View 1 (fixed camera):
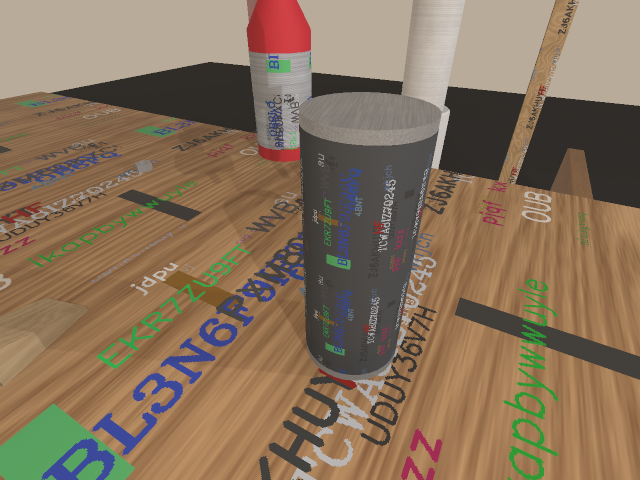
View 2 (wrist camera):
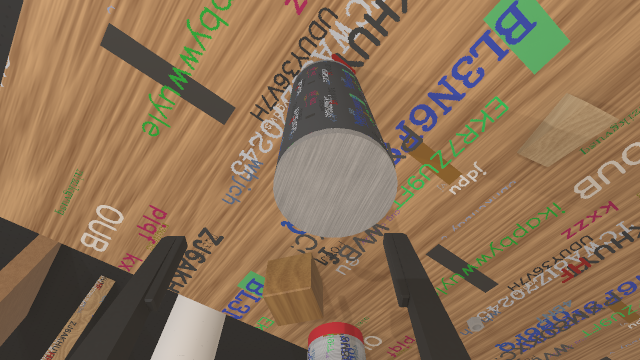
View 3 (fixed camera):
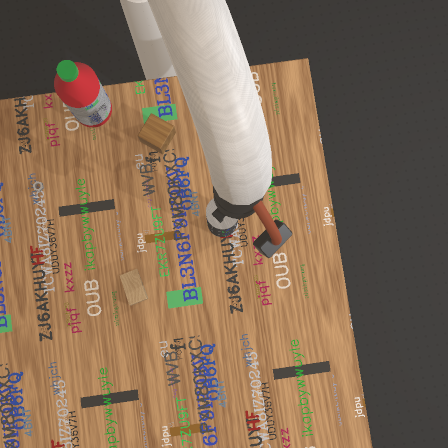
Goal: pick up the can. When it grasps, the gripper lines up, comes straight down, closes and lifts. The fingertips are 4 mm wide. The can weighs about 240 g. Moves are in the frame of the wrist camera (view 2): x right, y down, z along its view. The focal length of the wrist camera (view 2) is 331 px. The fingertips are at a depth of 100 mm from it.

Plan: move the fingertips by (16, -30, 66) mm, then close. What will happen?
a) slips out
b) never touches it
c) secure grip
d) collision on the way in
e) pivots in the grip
c

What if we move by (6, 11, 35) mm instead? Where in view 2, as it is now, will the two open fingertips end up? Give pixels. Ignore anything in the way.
(235, 251) and (380, 248)

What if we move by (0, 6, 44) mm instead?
(228, 234) and (365, 232)

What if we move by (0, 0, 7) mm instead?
(196, 236) and (378, 233)

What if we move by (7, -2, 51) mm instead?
(247, 214) and (377, 212)
